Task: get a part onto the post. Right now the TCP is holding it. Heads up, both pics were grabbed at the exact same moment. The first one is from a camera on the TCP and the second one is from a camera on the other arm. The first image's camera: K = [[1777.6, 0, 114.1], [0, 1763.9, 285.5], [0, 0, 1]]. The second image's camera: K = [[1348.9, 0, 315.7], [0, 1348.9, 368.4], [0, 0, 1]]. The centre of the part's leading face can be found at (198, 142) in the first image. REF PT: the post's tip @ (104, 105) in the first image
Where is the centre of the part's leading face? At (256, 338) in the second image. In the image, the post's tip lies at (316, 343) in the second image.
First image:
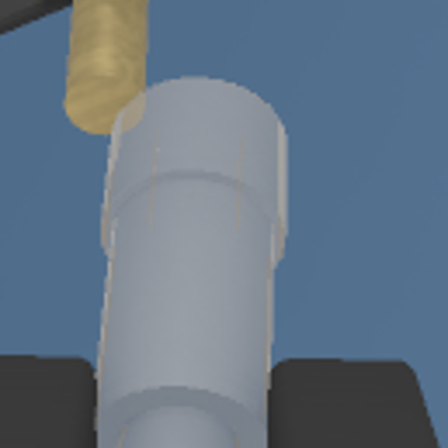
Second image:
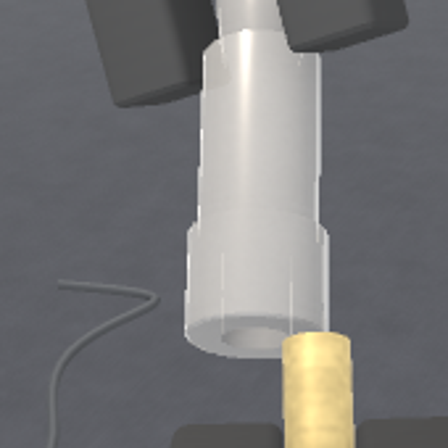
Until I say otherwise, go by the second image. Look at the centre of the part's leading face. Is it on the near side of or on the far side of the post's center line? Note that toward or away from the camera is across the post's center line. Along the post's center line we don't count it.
Far side
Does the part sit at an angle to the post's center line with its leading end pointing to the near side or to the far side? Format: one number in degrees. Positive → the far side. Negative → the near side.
1
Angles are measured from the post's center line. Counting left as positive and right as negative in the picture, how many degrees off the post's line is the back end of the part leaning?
-2°
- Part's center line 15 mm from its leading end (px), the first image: (189, 286)
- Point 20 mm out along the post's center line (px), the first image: (93, 298)
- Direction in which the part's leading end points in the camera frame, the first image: [0.08, -0.73, 0.68]
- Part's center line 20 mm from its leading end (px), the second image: (260, 142)
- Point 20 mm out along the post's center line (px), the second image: (309, 141)
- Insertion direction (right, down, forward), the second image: [0.03, 0.95, -0.31]
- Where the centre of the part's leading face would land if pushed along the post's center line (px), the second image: (256, 362)
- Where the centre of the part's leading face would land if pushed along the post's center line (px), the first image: (198, 122)
